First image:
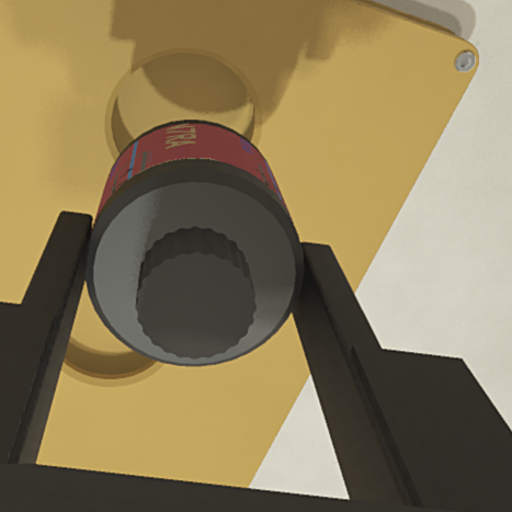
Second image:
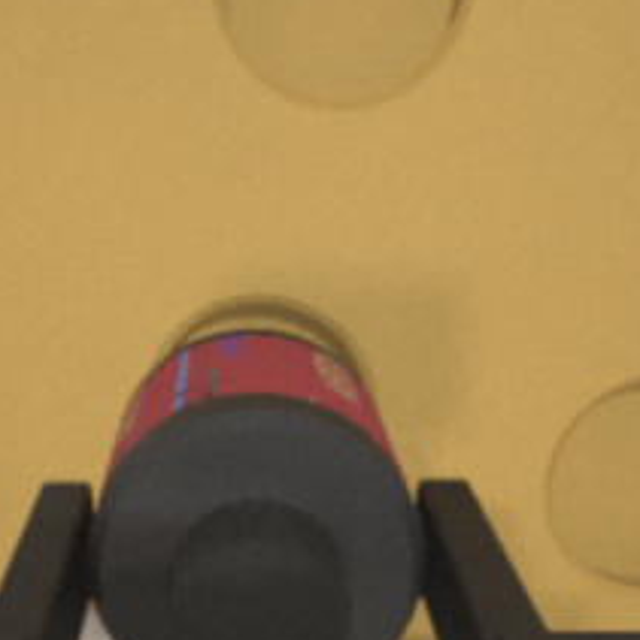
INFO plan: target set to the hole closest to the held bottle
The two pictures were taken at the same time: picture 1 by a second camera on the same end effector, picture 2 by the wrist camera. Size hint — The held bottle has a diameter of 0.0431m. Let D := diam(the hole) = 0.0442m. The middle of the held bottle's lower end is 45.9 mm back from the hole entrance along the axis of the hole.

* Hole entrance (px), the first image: [183, 126]
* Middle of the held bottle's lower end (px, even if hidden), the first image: [190, 202]
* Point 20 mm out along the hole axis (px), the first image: [187, 152]
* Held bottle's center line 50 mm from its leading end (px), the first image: [195, 294]
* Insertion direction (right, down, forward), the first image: [-0.03, -0.50, 0.86]
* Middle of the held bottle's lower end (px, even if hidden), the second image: [250, 455]
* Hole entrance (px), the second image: [258, 414]
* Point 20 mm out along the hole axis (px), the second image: [255, 436]
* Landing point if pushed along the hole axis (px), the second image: [259, 400]
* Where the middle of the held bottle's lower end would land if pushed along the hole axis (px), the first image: [181, 135]
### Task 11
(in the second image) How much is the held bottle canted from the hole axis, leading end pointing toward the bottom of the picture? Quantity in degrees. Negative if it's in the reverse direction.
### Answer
-6
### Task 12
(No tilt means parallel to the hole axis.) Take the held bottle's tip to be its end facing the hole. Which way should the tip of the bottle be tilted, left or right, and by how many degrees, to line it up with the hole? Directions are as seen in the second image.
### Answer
Right, 3 degrees
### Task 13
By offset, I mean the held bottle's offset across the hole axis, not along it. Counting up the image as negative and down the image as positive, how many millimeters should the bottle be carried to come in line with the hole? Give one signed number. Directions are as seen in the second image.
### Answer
+2.7 mm
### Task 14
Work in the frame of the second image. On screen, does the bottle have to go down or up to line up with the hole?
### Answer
Down
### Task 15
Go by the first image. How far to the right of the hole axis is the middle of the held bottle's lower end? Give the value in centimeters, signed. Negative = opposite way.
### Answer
-0.10
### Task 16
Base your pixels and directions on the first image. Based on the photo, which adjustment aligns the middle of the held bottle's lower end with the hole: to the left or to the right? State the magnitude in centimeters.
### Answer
Right, 0.10 cm
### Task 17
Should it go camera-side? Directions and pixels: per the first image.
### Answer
Yes.
